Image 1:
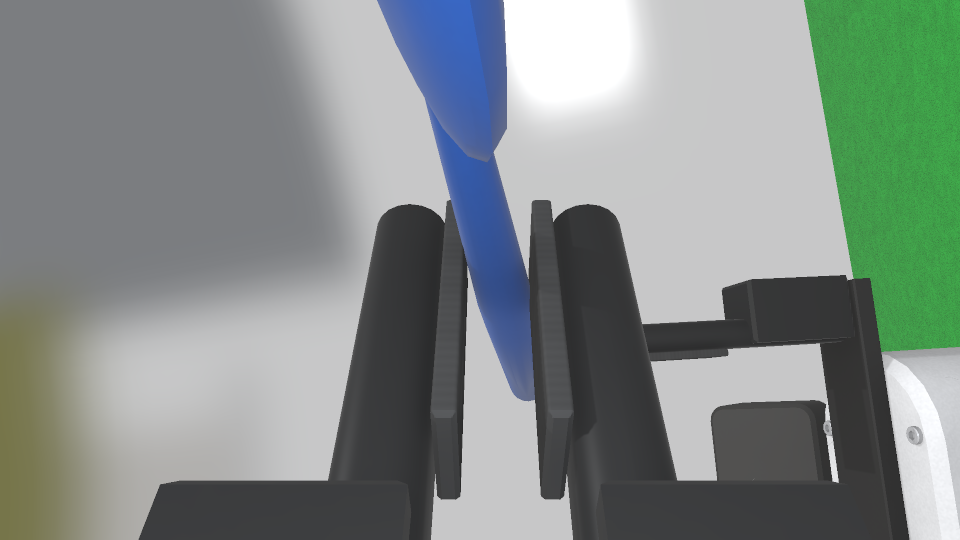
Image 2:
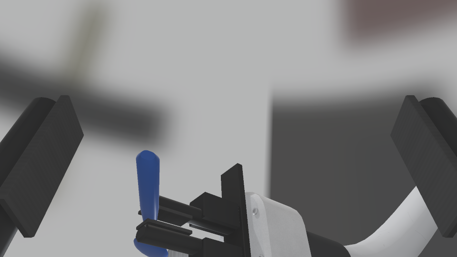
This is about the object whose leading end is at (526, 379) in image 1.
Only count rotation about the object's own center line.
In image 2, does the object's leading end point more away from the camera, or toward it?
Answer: toward
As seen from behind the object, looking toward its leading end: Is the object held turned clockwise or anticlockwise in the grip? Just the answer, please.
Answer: anticlockwise
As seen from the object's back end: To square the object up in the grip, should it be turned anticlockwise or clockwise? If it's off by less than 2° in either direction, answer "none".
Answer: clockwise
